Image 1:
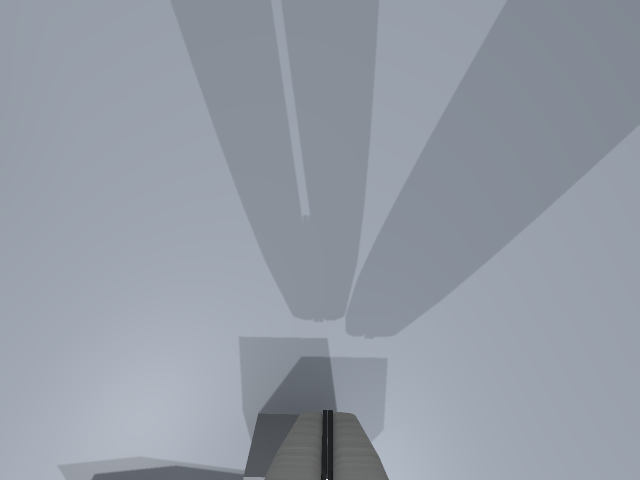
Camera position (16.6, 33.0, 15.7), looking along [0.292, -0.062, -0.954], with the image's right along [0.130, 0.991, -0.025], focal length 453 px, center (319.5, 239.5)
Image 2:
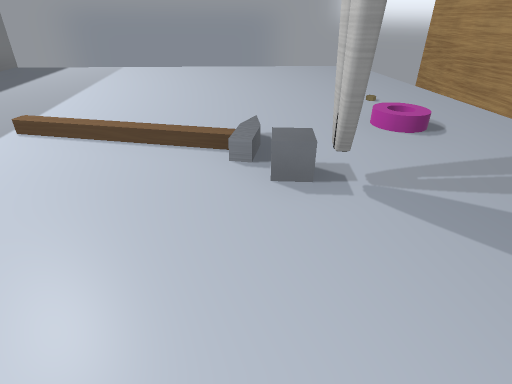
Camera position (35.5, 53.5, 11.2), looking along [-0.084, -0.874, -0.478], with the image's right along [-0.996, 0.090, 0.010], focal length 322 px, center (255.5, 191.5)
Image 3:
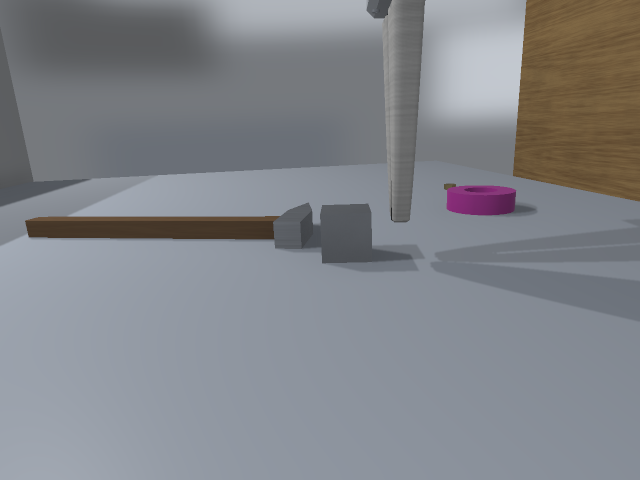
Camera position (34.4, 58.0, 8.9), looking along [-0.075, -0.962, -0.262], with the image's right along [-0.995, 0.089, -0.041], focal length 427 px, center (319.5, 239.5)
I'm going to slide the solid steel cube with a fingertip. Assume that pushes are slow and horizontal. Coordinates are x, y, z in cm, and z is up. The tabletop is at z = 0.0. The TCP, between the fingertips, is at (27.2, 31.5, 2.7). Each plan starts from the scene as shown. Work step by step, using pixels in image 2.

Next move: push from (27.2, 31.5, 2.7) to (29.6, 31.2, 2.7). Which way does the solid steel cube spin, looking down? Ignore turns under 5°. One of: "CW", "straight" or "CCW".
Center of mass: (292, 153)
Path: (340, 148) to (306, 147)
Looking along the push, its line passes 1.2 cm left of the center of mass.
Pushing on the left turns it clockwise.
Answer: CW

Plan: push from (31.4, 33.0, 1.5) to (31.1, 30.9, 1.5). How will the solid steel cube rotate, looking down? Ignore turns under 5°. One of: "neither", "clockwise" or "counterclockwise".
Center of mass: (292, 153)
Path: (286, 173) to (285, 161)
Looking along the push, its line passes 0.5 cm left of the center of mass.
Pushing on the left turns it clockwise.
Answer: clockwise
